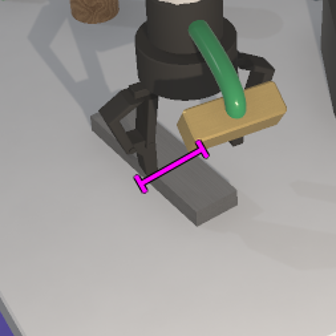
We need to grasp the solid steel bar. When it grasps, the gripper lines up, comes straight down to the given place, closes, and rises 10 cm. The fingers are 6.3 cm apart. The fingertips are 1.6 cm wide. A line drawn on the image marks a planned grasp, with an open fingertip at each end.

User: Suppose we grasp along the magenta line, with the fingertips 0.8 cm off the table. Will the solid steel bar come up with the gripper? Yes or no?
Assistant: Yes
